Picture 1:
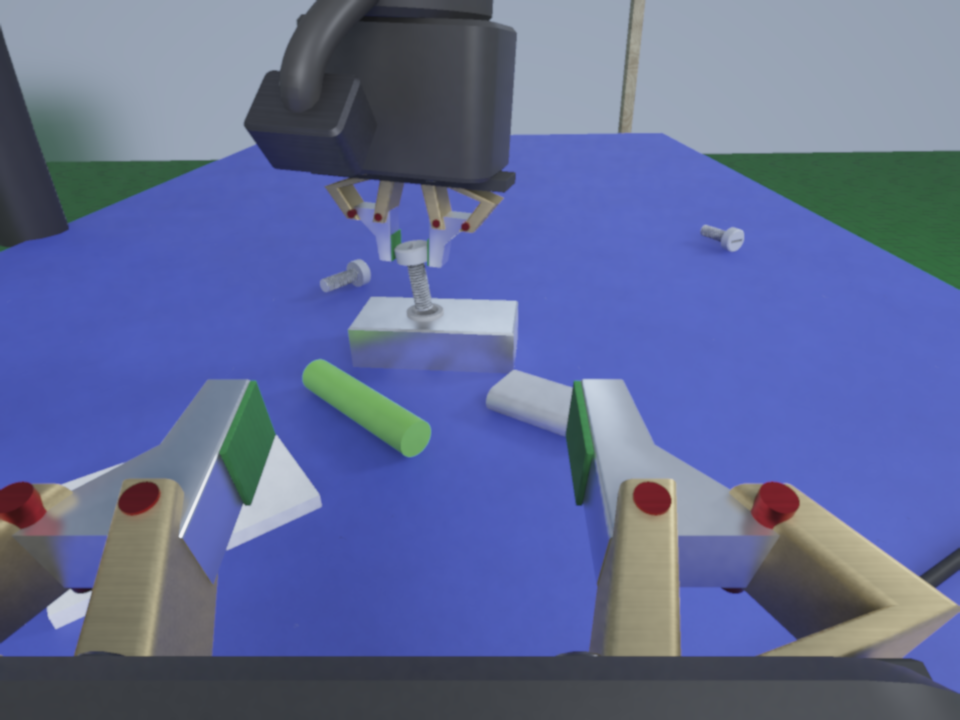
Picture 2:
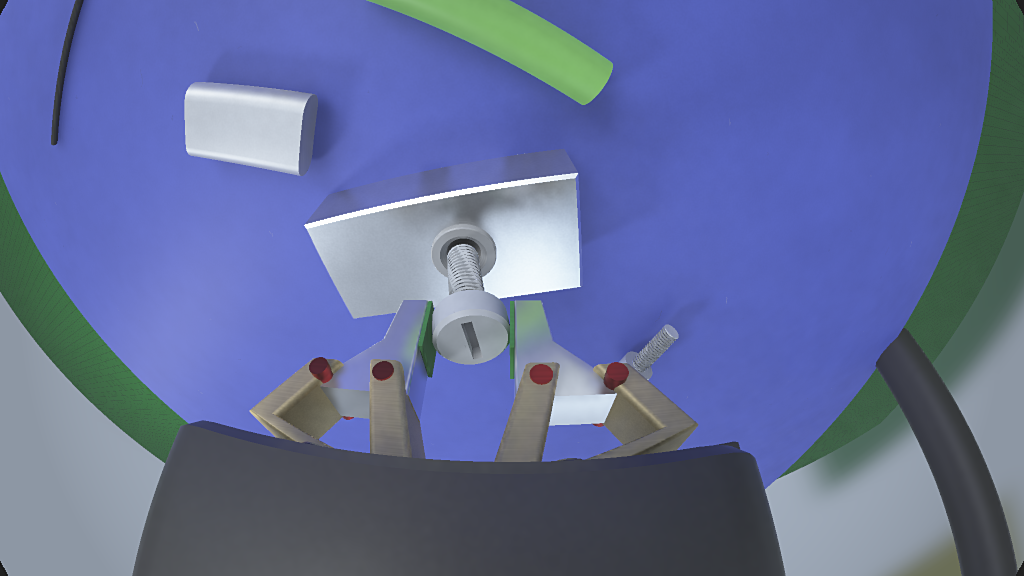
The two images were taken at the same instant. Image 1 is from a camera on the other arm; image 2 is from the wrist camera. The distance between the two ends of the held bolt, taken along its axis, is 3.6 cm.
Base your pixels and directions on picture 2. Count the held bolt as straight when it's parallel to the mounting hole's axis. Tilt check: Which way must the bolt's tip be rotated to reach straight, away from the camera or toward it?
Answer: The tip must be rotated 2° toward the camera.
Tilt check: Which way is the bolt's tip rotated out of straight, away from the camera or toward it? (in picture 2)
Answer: The tip is rotated 2° away from the camera.
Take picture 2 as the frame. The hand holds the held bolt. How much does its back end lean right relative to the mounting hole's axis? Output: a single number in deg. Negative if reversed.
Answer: 7
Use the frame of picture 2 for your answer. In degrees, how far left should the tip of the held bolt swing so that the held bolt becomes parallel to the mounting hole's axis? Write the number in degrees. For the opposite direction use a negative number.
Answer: -7
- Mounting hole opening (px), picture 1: [425, 309]
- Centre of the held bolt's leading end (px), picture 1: [424, 307]
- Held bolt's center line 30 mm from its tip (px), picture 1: [414, 256]
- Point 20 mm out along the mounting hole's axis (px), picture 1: [422, 276]
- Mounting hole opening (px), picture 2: [463, 256]
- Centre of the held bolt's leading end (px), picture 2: [462, 256]
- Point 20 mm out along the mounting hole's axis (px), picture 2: [459, 298]
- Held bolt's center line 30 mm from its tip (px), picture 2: [470, 323]
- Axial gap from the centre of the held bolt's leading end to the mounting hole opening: 2 mm
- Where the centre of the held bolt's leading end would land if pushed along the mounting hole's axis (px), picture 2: [463, 253]
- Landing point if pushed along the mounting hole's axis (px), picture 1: [424, 310]
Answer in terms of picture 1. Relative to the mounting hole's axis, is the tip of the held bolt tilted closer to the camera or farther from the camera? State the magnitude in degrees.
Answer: Closer, 2°
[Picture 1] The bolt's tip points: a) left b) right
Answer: b
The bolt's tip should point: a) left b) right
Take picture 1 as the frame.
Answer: a
